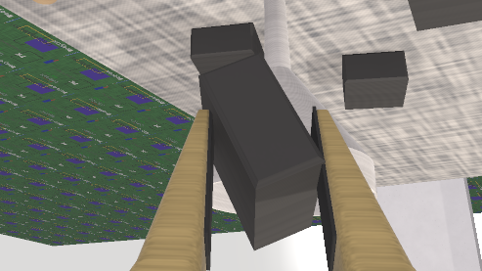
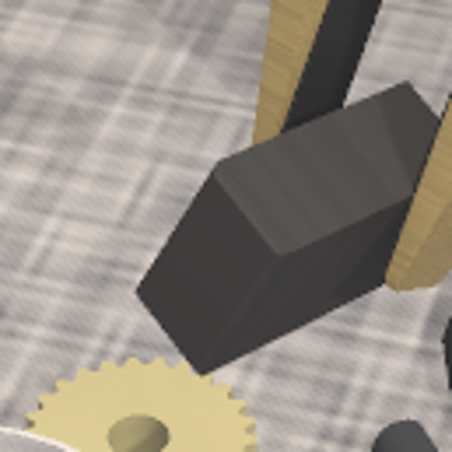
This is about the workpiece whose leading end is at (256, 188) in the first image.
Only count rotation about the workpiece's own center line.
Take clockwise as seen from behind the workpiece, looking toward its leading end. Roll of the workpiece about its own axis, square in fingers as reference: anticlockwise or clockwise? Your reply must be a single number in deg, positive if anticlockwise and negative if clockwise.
24
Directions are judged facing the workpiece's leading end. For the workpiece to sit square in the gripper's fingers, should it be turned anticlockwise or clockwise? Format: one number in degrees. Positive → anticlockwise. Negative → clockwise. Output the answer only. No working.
24
